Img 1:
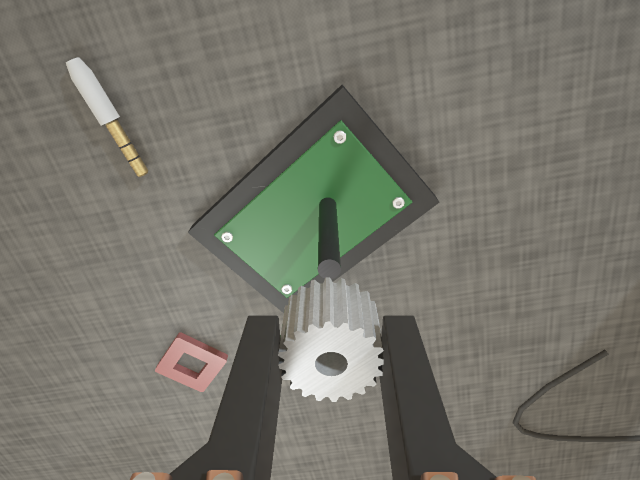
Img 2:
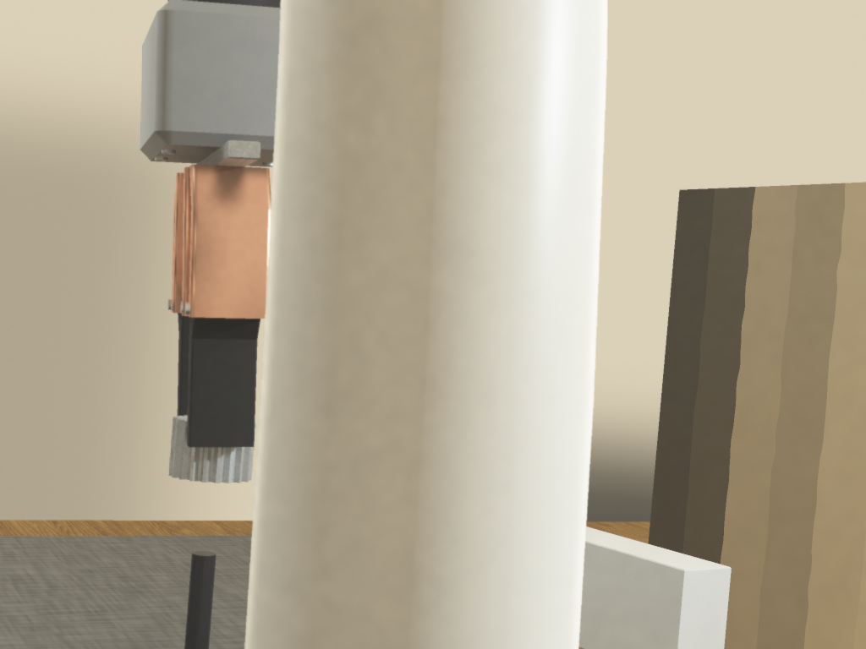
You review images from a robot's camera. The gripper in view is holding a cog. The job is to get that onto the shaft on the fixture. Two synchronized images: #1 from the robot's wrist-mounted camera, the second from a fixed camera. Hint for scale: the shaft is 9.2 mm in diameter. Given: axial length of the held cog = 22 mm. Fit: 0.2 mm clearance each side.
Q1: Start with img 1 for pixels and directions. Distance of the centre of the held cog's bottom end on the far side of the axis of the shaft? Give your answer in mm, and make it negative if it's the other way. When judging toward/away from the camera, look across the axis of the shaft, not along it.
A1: 0.0

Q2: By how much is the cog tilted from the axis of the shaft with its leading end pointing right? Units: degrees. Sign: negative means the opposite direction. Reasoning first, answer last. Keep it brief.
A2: Leading end at (330, 316)
20 mm back along its center line: (331, 359)
If it were straight, that would be at (331, 359)
The difference has a component of 0.5 px left
At about 3.41 px/mm, that's 0.5 / 3.41 = 0.1 mm
Its rear end leans asin(0.1 / 20) = 0° that way
=> 0

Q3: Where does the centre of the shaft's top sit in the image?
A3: (329, 269)

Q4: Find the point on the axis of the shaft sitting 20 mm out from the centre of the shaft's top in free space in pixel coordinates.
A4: (330, 299)

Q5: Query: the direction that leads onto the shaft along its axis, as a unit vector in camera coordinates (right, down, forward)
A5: [0.01, -0.48, 0.88]

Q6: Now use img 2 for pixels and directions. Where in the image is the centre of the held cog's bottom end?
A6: (210, 477)

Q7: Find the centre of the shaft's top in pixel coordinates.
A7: (204, 553)

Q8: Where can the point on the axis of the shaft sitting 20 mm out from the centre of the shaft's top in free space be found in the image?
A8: (208, 501)

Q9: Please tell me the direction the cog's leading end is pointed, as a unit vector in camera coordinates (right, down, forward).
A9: [-0.08, 1.00, 0.02]

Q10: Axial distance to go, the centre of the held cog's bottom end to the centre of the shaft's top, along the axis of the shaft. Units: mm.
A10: 29.2 mm

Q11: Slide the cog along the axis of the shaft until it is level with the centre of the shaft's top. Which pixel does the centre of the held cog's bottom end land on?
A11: (204, 553)

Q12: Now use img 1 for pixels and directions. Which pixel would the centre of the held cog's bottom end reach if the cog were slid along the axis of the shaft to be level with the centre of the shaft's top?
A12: (329, 269)
